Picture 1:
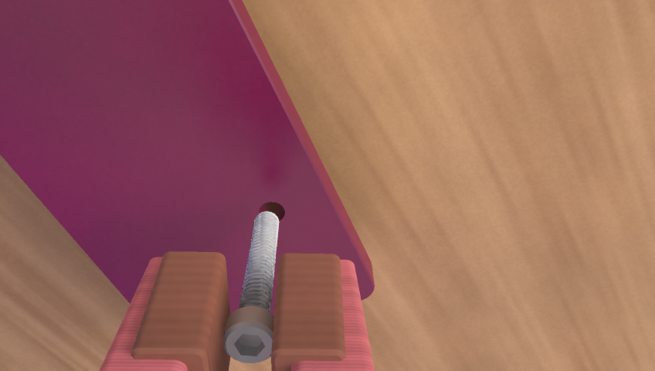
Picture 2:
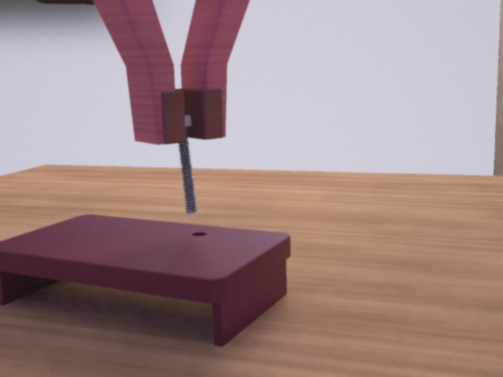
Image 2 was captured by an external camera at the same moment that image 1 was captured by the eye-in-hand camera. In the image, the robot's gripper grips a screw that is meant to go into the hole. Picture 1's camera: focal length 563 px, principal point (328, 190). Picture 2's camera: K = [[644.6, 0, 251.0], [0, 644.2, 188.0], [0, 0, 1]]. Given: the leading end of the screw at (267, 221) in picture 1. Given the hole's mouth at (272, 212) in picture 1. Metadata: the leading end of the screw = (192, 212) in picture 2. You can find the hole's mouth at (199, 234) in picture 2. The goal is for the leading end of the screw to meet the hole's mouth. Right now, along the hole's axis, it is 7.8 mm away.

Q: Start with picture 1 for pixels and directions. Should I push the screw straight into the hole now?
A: No. Swing the screw's rear end 8° away from the camera, pivoting on its tip. Move the screw 0.8 mm right and 3.4 mm away from the camera. Then slide it straight in.
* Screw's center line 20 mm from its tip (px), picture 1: (258, 279)
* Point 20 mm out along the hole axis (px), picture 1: (265, 276)
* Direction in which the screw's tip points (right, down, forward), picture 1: [-0.03, -0.44, 0.90]
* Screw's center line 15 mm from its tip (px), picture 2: (187, 172)
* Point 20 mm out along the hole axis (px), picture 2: (196, 181)
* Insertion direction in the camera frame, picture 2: [0.03, 0.98, 0.19]
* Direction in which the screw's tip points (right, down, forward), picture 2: [0.12, 0.99, 0.08]
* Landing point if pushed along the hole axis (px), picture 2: (193, 232)
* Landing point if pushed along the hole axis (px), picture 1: (269, 199)
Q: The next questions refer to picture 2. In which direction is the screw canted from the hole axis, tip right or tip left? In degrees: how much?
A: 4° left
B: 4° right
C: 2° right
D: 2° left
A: B
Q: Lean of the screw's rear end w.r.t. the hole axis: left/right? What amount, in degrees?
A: 4° left
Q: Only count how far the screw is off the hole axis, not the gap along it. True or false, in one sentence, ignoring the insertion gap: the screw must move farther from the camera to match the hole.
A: False, it must not move farther from the camera.
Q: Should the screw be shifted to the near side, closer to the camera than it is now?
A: Yes
